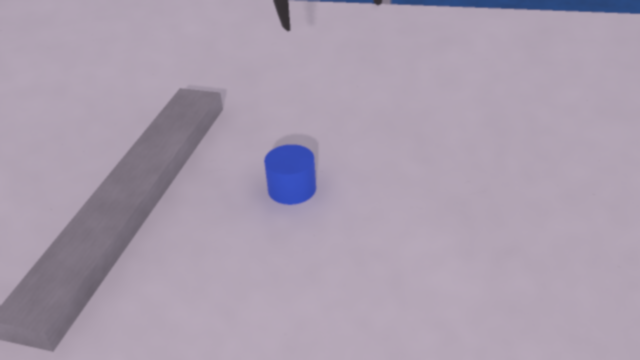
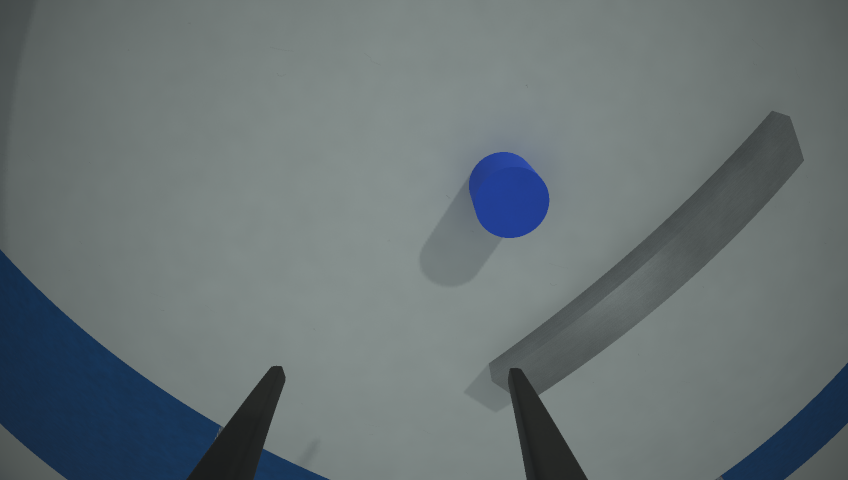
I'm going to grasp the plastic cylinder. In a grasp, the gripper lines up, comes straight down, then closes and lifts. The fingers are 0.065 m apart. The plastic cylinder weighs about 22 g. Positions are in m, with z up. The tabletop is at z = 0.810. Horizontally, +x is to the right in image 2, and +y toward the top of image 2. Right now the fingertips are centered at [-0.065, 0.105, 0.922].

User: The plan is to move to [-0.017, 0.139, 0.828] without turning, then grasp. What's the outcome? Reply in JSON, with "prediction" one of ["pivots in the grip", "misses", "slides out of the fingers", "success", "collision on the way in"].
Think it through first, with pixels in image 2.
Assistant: Open fingertips: [438, 166] and [575, 168]
Their height above the table: 0.018 m
Way in: clear.
The fingers overlap it by 0.009 m from their tips.
They meet a corner or a slope.
That's too steep for friction to hold.
Answer: {"prediction": "slides out of the fingers"}

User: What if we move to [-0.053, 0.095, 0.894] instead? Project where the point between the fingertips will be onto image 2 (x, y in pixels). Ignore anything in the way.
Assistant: [431, 339]

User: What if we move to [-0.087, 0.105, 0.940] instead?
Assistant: [301, 420]

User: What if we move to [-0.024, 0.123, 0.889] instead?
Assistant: [520, 263]

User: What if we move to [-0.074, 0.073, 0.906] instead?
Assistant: [375, 404]

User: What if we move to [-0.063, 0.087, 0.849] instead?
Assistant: [410, 288]

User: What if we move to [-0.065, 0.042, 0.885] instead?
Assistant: [405, 412]

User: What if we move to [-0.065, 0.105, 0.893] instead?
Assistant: [399, 315]

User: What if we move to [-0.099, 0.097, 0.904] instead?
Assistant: [297, 352]
